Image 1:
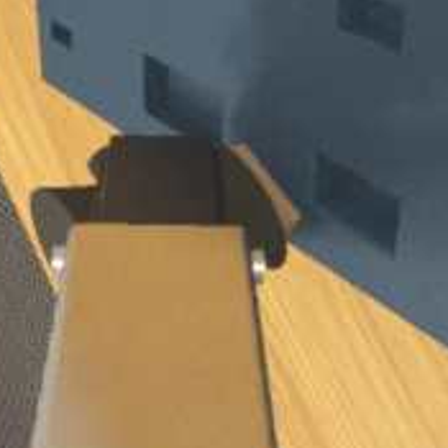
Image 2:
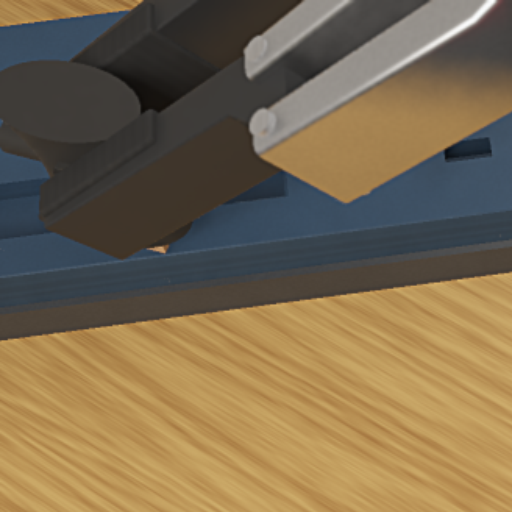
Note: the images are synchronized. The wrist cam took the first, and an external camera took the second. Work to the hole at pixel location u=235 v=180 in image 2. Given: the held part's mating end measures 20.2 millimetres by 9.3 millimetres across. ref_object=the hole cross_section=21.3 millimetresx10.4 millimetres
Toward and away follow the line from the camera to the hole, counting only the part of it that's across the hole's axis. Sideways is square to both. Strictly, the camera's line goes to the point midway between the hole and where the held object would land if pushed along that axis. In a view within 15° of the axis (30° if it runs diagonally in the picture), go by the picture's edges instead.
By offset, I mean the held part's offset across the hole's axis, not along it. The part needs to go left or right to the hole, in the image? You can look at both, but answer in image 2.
Right
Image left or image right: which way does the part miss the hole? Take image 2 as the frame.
Image left
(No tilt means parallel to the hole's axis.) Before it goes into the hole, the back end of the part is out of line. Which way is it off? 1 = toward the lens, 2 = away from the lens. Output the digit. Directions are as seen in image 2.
2
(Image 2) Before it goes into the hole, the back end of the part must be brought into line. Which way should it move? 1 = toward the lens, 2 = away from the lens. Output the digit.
1
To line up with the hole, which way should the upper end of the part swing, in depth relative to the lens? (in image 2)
Toward the lens
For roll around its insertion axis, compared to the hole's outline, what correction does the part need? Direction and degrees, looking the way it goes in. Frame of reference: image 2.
Counterclockwise 25°
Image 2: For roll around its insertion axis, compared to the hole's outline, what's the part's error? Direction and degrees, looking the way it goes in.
Clockwise 25°
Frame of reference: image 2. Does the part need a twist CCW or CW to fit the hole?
It needs a 25° twist CCW.
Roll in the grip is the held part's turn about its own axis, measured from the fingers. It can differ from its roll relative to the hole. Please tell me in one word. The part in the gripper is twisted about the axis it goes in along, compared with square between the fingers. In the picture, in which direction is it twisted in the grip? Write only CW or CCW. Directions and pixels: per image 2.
CW
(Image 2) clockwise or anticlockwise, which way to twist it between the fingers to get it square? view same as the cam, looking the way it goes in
anticlockwise
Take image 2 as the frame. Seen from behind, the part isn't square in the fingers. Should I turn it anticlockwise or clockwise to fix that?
anticlockwise
